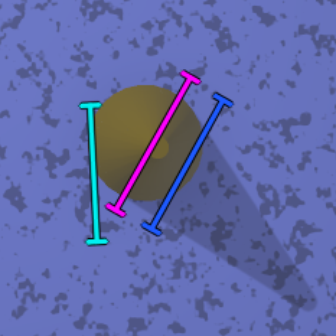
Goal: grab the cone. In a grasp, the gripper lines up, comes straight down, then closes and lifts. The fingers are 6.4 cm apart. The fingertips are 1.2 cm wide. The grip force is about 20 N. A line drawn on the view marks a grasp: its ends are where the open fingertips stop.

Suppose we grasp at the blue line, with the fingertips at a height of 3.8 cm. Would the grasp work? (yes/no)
no
